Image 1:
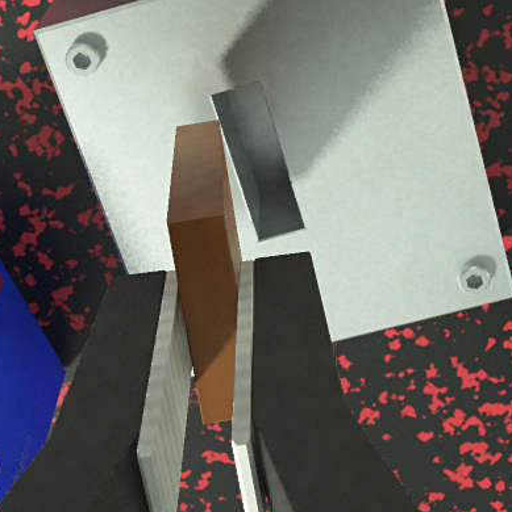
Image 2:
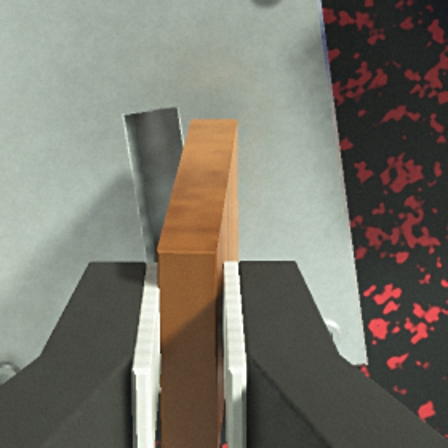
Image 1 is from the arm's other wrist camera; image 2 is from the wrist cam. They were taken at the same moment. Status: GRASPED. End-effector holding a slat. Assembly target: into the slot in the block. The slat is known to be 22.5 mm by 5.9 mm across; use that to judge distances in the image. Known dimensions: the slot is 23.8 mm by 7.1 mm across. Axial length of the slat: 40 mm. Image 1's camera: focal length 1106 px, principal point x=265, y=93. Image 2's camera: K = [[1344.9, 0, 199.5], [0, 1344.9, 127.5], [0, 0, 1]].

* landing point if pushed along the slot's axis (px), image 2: x=214, y=187
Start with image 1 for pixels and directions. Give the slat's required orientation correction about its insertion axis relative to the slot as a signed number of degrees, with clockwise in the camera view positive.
-7.9°
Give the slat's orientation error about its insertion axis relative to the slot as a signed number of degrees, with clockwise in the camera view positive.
7.9°
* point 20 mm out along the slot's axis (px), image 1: x=258, y=228
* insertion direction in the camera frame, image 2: [0.00, -0.20, 0.98]
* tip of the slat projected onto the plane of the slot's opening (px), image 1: x=213, y=178
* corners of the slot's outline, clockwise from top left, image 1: x=210, y=95, x=259, y=82, x=305, y=228, x=258, y=240
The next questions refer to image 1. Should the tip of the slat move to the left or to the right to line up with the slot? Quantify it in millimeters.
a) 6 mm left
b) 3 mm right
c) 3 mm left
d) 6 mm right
d
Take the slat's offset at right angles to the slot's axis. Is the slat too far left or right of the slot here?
left
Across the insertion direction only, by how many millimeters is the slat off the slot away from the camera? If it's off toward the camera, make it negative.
+3 mm
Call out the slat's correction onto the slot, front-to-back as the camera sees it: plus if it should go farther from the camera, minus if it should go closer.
-3 mm
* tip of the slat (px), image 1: x=210, y=201
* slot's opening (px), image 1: x=259, y=163
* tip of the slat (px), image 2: x=215, y=201
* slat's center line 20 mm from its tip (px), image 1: x=212, y=251
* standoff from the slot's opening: 7 mm
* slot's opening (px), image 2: x=163, y=197
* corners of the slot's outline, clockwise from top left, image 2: x=123, y=115, x=177, y=107, x=203, y=278, x=151, y=285
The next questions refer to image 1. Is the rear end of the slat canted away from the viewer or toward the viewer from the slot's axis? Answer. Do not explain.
toward
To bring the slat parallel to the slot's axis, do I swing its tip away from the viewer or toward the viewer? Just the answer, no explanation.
toward
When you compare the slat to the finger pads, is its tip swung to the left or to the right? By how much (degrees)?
4.3° left
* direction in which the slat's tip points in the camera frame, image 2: [0.08, -0.33, 0.94]
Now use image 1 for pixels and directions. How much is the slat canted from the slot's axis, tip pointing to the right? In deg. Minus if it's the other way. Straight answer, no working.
-2.6
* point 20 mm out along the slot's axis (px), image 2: x=158, y=239
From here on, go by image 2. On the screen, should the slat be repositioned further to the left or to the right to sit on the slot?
It should be repositioned further to the left.
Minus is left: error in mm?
7 mm
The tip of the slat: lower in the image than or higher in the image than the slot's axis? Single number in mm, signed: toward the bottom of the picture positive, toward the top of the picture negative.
-1
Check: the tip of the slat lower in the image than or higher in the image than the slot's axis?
higher
